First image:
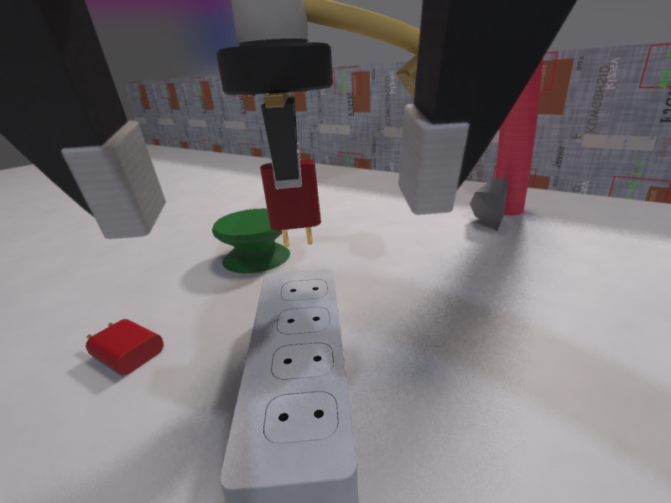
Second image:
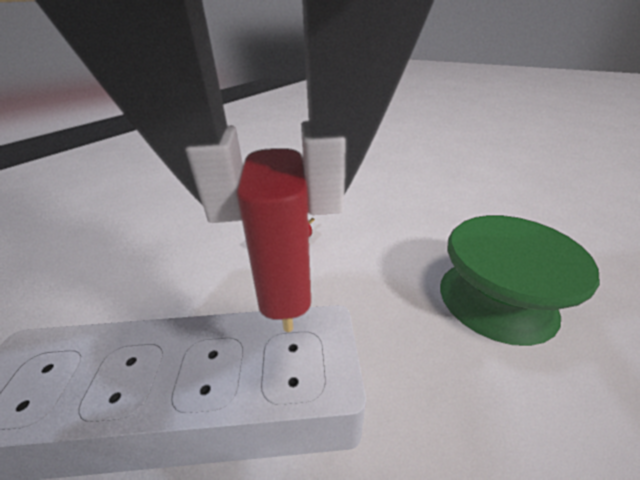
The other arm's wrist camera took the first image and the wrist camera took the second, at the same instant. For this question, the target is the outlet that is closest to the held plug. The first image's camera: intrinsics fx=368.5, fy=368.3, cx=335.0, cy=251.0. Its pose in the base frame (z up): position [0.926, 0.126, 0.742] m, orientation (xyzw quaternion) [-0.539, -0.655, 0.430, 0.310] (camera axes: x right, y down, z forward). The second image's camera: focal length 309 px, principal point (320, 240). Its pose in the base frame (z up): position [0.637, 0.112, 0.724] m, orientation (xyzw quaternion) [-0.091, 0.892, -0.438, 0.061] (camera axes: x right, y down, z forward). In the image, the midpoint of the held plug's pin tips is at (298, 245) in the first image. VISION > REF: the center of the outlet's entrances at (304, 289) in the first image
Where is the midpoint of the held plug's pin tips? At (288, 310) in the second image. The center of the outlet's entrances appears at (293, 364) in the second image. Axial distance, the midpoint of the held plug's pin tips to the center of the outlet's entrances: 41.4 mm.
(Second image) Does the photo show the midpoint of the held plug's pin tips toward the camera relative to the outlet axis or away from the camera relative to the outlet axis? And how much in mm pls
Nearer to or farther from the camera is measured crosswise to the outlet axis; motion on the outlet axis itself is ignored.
0 mm
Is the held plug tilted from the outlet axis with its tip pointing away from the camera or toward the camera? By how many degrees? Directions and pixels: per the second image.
Toward, 1.2 degrees
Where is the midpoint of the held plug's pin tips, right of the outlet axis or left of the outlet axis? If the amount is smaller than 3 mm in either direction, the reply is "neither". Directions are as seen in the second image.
neither
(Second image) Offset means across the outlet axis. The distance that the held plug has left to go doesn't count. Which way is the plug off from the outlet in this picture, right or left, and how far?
Right, 1 mm
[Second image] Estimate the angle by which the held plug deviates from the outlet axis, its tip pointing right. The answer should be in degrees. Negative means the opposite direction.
-1.3
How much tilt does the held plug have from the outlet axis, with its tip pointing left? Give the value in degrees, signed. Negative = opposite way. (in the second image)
1.3
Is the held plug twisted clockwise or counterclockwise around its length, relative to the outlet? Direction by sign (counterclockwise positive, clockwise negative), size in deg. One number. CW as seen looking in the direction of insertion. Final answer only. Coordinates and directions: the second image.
1.4
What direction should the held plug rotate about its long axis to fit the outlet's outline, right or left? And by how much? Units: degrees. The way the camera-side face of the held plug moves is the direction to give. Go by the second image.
Left, 1.4 degrees
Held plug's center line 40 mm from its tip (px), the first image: (292, 197)
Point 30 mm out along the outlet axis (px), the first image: (300, 258)
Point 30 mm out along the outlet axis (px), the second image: (287, 328)
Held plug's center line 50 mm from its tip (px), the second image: (277, 212)
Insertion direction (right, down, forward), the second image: [0.03, 0.79, 0.61]
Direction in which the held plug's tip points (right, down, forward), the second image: [0.01, 0.81, 0.59]
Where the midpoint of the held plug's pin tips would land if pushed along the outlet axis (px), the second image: (295, 363)
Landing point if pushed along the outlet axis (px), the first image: (303, 288)
